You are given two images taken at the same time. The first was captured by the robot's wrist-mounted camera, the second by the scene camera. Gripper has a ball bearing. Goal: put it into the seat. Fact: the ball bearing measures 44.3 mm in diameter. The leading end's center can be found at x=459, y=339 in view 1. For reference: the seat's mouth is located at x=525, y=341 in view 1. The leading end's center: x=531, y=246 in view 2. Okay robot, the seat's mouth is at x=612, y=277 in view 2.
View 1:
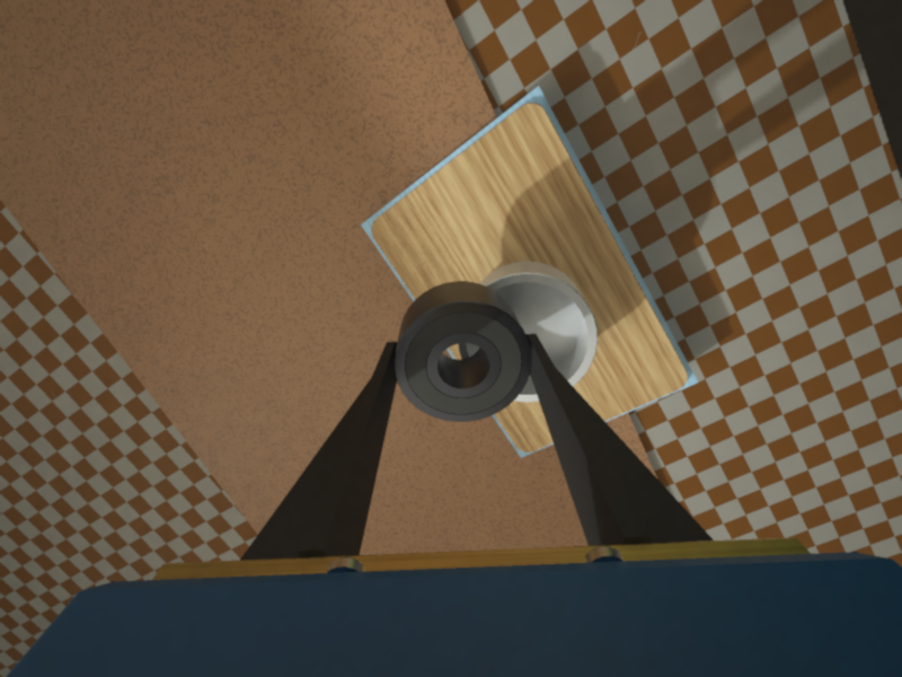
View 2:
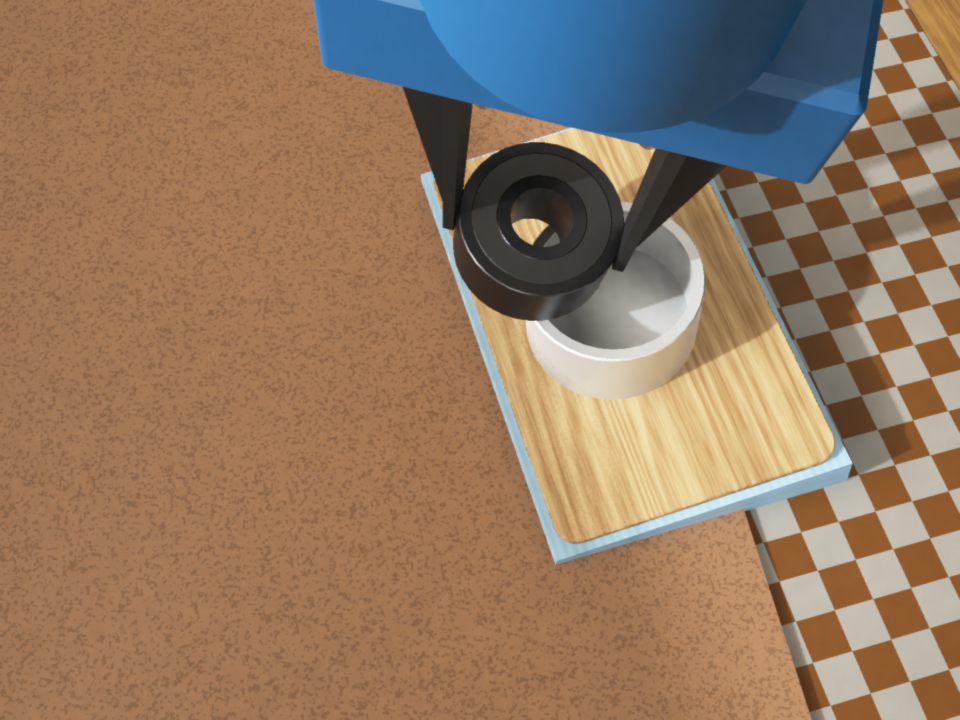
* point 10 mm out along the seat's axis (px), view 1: x=525, y=351
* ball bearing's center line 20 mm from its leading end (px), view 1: x=463, y=366
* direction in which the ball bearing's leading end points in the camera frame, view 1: [-0.04, -0.43, 0.90]
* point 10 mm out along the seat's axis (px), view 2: x=613, y=259
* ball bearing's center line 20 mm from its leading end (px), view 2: x=541, y=217
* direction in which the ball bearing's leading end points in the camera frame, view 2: [-0.10, 0.28, 0.95]
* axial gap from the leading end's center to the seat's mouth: 5 mm
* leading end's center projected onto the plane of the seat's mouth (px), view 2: x=532, y=255
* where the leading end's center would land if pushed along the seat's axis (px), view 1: x=461, y=334

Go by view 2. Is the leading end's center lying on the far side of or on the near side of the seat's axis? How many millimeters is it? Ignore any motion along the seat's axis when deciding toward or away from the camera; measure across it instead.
far side, 8 mm

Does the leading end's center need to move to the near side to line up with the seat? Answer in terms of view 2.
yes

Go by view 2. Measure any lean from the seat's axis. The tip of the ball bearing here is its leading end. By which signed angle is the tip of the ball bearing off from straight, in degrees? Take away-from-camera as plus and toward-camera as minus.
+9°

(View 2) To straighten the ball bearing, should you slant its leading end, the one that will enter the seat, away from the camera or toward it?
toward

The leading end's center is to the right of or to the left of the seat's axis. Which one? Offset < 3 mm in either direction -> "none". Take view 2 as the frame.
left

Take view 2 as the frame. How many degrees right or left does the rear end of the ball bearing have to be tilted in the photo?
11° left.

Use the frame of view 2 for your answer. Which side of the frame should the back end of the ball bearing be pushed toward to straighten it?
Left

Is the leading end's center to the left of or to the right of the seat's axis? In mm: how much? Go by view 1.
left, 24 mm

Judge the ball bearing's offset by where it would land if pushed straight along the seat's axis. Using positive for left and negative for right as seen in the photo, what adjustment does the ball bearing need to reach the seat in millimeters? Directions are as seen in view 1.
-24 mm
